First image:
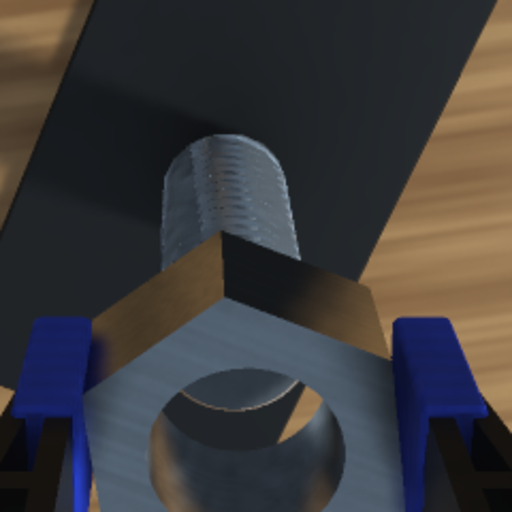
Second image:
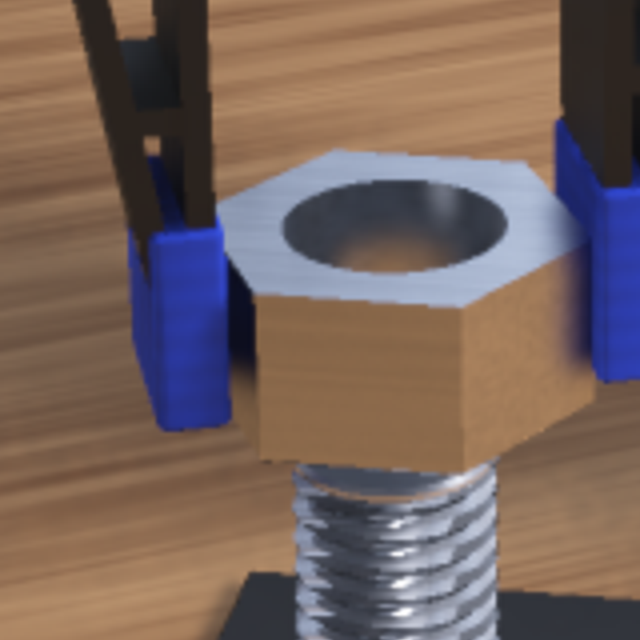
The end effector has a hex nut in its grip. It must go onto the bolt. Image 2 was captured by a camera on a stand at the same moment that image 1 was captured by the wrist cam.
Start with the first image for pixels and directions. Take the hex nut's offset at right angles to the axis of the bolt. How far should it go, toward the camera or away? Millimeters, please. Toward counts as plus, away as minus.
+0.7 mm
